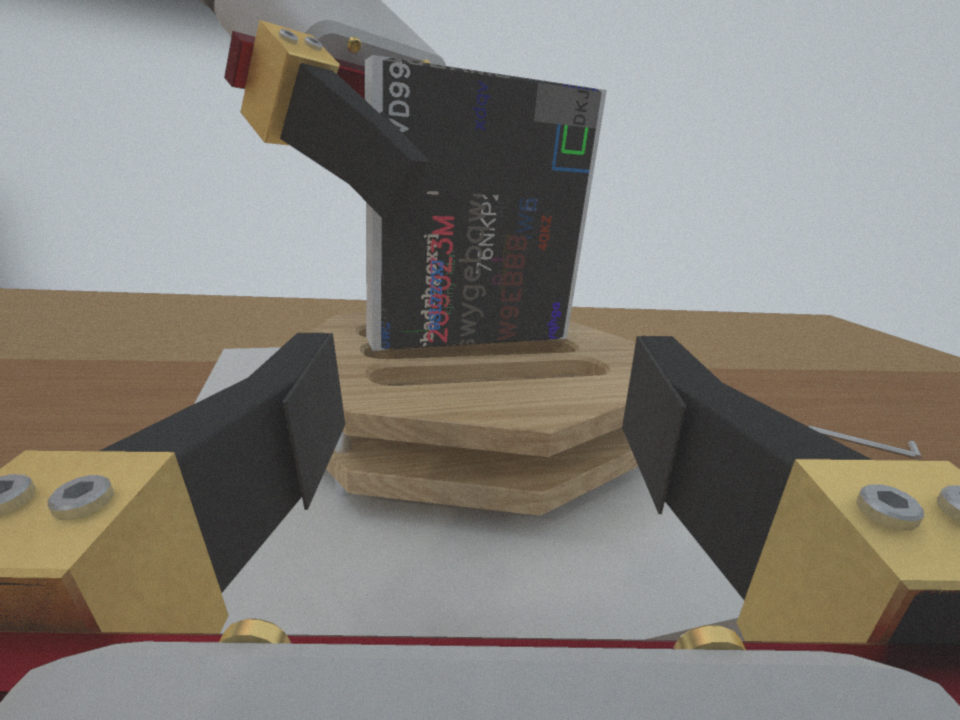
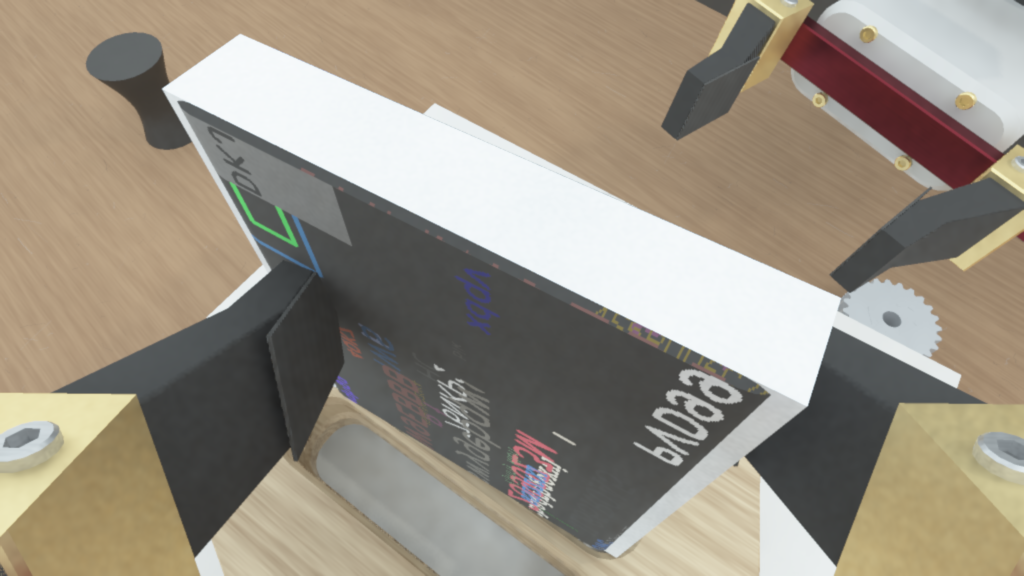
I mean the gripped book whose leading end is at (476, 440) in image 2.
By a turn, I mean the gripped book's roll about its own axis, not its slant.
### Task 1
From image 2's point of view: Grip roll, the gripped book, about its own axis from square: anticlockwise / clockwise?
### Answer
clockwise

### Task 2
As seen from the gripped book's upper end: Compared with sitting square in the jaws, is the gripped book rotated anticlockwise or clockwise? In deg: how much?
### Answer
29 deg clockwise

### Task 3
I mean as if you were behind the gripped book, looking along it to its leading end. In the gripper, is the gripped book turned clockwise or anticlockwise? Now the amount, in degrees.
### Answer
29 deg clockwise

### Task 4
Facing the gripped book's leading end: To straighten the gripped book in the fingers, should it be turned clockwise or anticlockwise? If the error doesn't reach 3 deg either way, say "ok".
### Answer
clockwise
